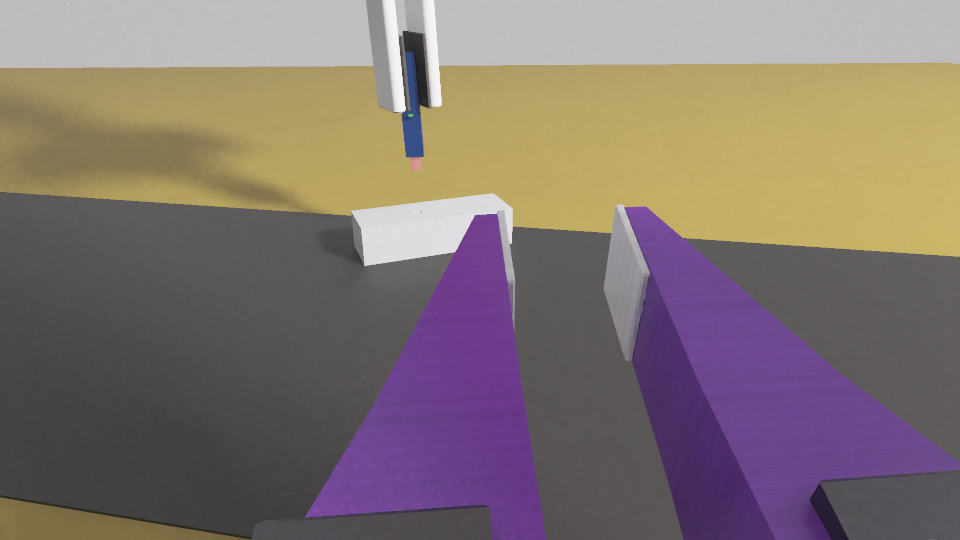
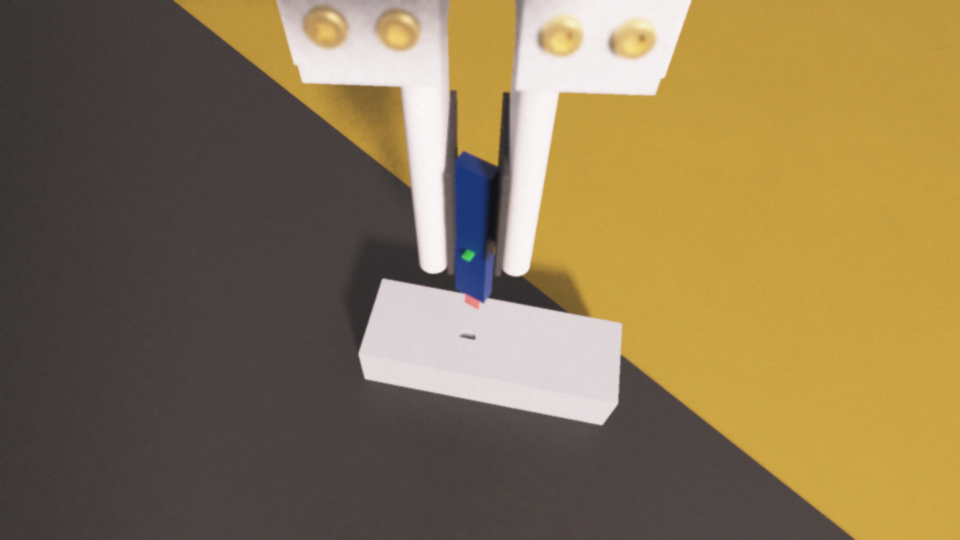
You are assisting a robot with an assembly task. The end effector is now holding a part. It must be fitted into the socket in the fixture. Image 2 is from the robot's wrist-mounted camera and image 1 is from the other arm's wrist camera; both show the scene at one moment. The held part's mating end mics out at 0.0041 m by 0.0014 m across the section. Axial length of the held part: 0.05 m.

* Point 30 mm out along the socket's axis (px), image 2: (473, 278)
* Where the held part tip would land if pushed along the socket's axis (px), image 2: (469, 339)
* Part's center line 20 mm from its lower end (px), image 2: (474, 258)
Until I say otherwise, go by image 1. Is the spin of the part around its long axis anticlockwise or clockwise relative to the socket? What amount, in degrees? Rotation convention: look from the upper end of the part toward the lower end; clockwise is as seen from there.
21° clockwise
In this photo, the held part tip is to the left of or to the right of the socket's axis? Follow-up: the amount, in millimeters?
0.8 mm right
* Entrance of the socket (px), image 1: (417, 212)
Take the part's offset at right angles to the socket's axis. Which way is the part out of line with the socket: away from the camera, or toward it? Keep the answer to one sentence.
It is out of line toward the camera.
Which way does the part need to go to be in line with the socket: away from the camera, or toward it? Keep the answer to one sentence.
It needs to go away from the camera.
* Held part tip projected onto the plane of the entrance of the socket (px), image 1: (418, 212)
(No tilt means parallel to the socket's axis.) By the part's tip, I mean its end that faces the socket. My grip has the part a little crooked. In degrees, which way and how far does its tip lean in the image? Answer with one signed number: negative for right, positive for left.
-2°
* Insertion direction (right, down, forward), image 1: [0.00, 0.91, 0.42]
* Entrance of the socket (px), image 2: (467, 335)
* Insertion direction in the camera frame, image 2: [-0.06, 0.54, 0.84]
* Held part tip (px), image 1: (416, 170)
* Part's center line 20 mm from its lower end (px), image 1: (412, 124)
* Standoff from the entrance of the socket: 19.9 mm
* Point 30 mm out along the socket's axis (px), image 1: (413, 147)
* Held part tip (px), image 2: (472, 304)
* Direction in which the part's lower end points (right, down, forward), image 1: [0.04, 0.90, 0.44]
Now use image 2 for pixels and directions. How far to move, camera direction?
1.3 mm away from the camera.
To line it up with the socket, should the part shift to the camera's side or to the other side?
the other side
